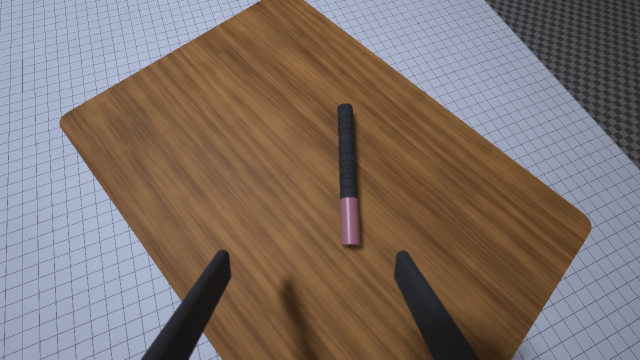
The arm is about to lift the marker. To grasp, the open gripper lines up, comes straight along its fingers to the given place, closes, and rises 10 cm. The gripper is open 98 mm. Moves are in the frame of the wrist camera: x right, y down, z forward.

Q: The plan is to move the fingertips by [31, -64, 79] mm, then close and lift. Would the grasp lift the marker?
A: Yes
